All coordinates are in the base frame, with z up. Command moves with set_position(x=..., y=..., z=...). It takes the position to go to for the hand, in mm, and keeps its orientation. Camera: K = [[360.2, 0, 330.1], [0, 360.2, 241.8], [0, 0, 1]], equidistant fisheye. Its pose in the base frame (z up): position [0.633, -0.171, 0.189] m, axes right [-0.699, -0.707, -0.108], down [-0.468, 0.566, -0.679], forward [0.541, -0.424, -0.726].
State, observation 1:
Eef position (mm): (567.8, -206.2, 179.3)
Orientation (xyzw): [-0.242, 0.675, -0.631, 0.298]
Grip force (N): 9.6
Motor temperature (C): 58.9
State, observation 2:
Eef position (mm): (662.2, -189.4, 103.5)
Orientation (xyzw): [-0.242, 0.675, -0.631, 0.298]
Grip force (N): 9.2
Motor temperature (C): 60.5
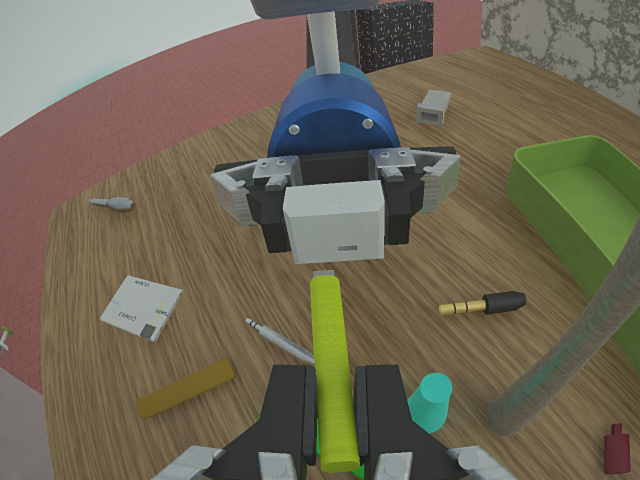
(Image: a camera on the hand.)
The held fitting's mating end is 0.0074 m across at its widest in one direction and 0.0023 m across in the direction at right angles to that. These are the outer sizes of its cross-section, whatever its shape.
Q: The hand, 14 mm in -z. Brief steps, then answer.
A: Now at (662.2, -189.4, 103.5)
Move by (0.0, 0.0, -14.0)
x: 662.2 + 0.0 = 662.2
y: -189.4 + 0.0 = -189.4
z: 103.5 - 14.0 = 89.5
Answer: set_position(x=662.2, y=-189.4, z=89.5)
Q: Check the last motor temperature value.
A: 60.5 C
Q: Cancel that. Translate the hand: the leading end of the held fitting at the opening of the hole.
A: set_position(x=664.0, y=-203.3, z=103.3)
